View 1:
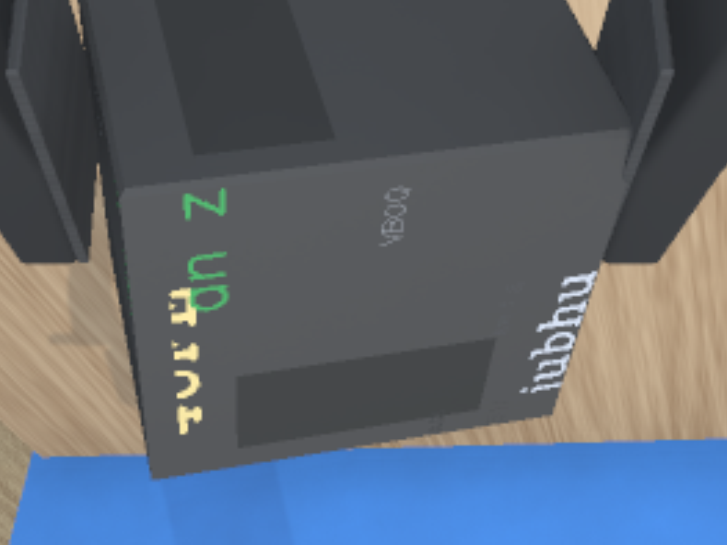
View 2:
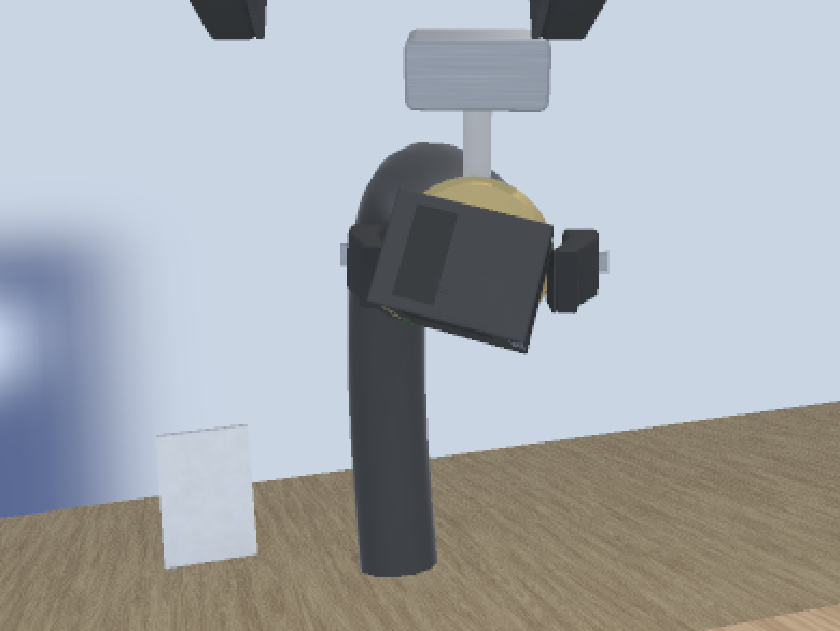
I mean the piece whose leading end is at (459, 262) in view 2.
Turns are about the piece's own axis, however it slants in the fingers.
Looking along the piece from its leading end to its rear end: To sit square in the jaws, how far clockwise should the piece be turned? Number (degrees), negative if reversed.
-13.5
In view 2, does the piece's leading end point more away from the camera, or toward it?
Toward
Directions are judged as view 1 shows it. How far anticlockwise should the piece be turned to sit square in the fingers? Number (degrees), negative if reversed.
-13.5
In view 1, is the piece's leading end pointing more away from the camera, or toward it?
Away
